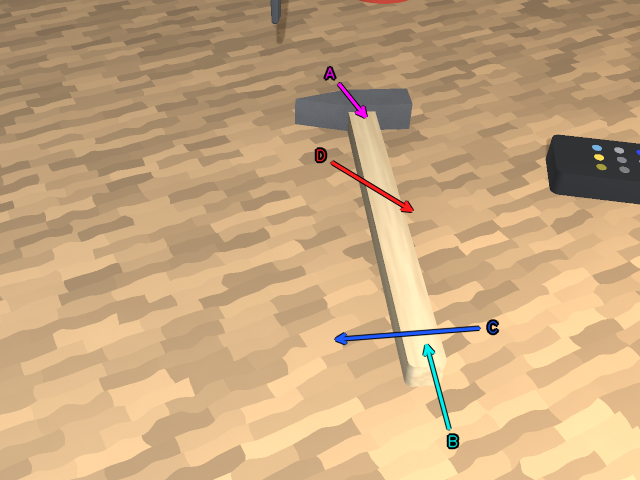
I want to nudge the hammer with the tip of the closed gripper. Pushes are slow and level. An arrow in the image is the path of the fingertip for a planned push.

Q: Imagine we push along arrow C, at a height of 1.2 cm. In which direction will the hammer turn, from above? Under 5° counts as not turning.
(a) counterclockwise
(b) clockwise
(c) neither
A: b
